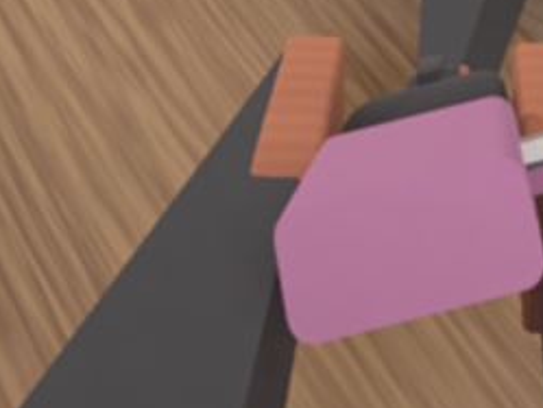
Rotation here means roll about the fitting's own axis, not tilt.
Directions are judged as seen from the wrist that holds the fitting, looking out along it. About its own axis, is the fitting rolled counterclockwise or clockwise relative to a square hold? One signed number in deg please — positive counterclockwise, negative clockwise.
+15
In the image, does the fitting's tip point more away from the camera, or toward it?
away
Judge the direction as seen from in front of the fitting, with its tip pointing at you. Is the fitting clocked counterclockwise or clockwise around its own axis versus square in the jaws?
clockwise
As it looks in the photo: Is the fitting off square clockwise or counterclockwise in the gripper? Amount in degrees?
15 degrees counterclockwise
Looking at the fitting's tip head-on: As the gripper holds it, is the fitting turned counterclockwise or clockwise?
clockwise
